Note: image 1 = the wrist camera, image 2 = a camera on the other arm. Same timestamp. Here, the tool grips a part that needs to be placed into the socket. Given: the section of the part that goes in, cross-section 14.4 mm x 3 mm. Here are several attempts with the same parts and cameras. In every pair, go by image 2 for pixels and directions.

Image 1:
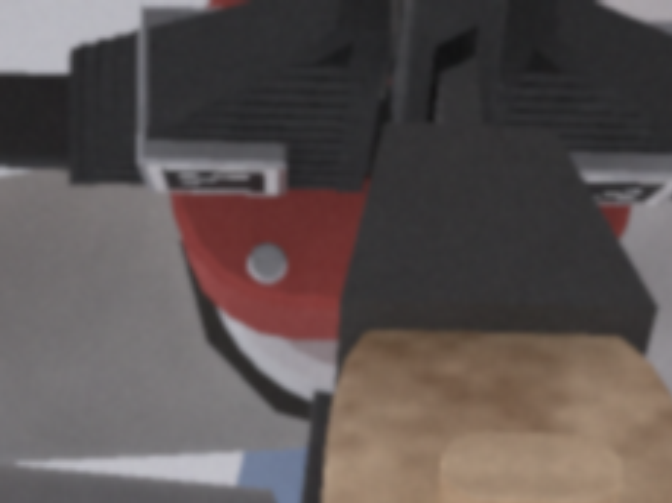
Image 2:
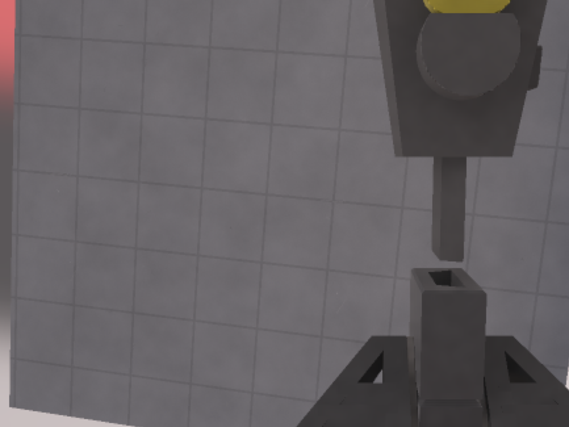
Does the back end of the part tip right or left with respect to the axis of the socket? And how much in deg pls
0°
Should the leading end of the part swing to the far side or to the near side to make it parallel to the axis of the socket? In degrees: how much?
0°
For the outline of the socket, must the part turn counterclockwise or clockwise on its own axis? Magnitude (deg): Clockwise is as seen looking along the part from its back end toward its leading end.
0°
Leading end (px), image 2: (445, 255)

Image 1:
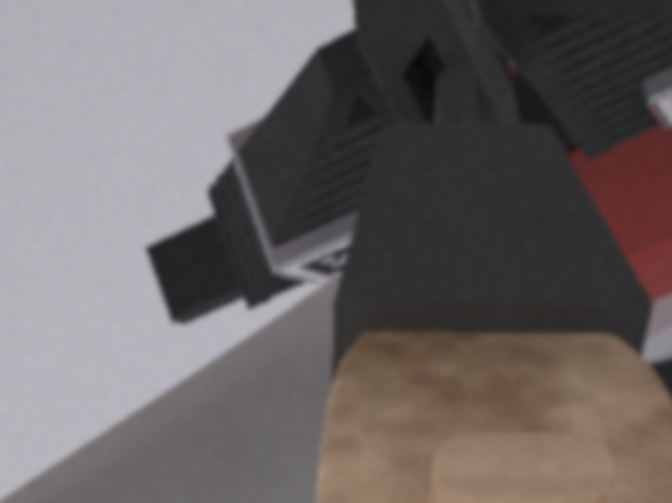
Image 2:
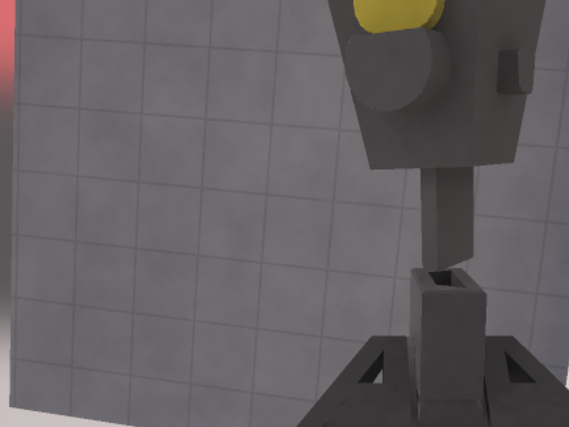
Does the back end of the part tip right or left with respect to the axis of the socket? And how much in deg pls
2° left
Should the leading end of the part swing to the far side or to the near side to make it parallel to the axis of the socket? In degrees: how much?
0°
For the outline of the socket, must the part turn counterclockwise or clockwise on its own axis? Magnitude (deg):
28° counterclockwise
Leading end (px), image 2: (447, 264)

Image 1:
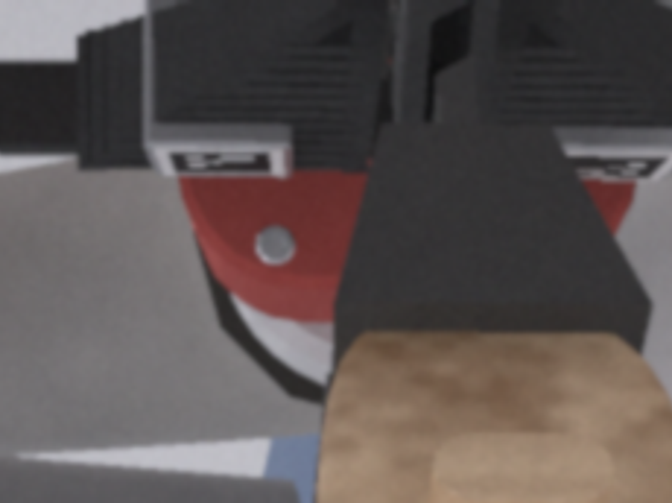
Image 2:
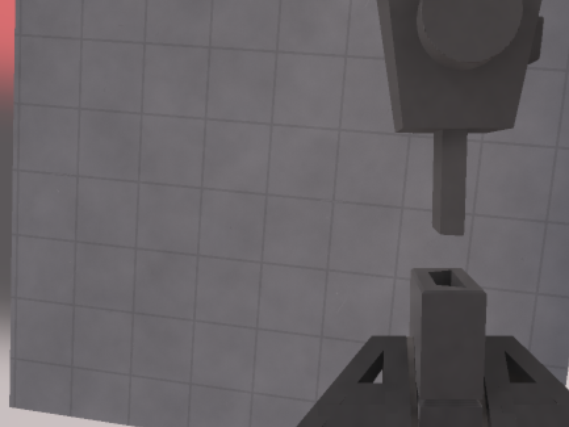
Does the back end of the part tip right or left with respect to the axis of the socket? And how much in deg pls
0°
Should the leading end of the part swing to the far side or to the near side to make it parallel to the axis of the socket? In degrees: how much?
0°
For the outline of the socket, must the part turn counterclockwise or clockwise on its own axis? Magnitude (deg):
0°
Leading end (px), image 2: (446, 230)

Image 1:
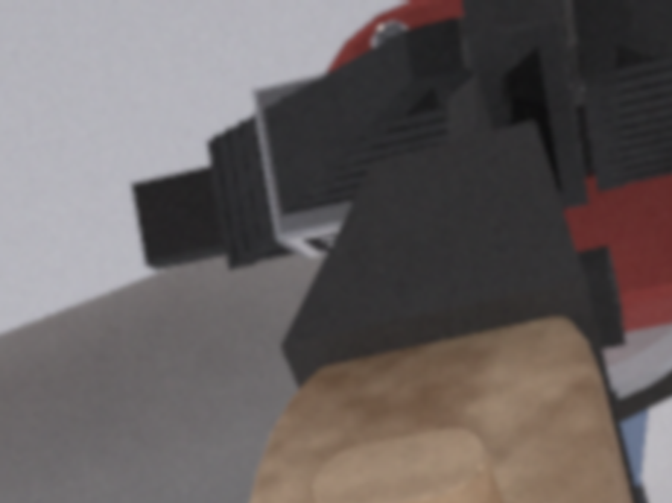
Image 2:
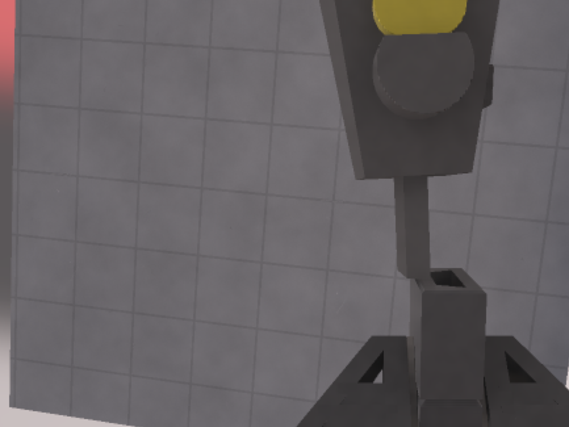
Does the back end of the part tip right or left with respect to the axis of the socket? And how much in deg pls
3° left
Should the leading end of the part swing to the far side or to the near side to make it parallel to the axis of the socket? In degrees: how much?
2° to the far side
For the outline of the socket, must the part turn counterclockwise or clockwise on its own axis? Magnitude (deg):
4° clockwise
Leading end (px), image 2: (412, 273)

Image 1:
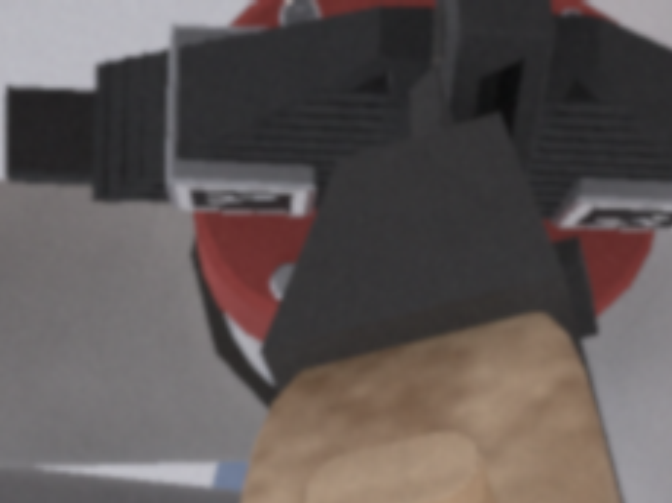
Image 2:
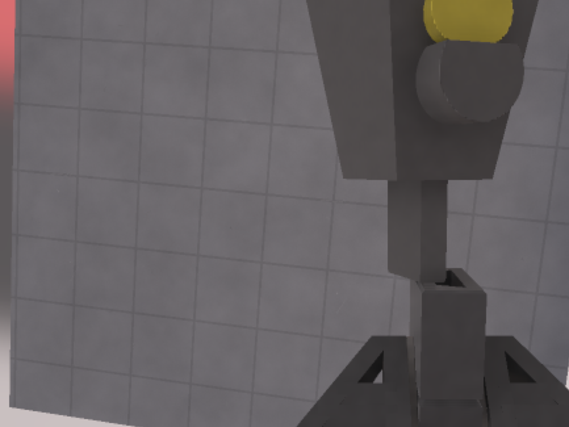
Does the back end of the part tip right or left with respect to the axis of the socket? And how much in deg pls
0°
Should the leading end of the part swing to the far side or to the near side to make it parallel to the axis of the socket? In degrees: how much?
1° to the far side
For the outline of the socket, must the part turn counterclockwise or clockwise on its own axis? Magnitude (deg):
21° clockwise
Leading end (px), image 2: (412, 276)
